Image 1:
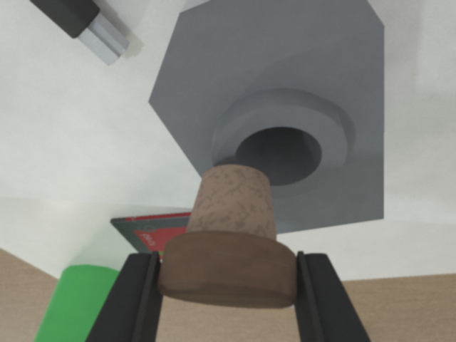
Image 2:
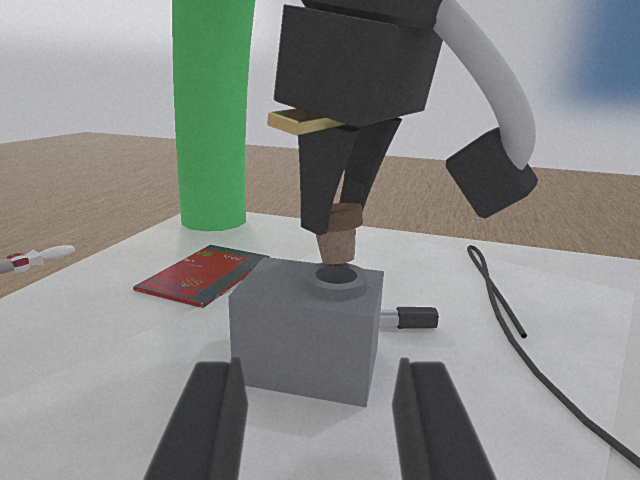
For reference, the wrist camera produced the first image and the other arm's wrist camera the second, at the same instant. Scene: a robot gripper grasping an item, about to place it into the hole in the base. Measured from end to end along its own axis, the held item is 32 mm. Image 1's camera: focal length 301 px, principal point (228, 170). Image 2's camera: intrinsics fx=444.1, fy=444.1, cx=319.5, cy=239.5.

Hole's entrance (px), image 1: (277, 159)
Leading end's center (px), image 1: (235, 182)
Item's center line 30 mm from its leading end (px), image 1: (226, 292)
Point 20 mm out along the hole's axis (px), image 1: (283, 220)
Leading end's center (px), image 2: (338, 259)
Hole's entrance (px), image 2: (336, 274)
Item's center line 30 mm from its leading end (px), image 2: (333, 210)
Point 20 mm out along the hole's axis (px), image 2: (337, 241)
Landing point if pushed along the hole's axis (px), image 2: (338, 265)
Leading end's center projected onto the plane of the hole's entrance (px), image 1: (235, 172)
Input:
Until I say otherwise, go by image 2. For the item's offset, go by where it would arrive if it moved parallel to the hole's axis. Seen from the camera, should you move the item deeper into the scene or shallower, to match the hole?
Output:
Shallower
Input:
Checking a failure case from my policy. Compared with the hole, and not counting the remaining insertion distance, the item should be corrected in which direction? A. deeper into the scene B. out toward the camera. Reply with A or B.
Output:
B
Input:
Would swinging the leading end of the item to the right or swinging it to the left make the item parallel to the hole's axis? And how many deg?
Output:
Left, 8°
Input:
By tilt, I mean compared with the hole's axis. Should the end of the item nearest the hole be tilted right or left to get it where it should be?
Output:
left
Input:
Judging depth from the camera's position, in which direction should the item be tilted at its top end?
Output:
Toward the camera's position
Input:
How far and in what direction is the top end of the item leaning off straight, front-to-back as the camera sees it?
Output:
8° away from the camera
